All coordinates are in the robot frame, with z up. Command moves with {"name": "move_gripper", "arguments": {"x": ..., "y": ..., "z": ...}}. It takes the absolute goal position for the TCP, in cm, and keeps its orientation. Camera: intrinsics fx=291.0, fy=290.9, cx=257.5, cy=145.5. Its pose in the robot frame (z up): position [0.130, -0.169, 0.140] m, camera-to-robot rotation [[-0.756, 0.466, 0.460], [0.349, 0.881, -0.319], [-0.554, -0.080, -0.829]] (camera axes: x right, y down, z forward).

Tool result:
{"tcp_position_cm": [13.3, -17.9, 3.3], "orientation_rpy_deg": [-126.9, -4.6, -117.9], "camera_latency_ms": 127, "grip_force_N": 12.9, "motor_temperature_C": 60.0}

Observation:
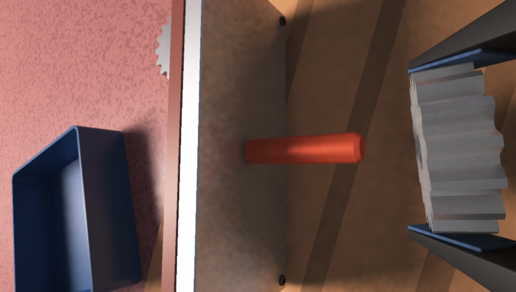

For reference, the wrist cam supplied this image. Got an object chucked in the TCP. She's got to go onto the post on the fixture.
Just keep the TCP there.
{"name": "move_gripper", "arguments": {"x": 13.3, "y": -17.9, "z": 3.3}}
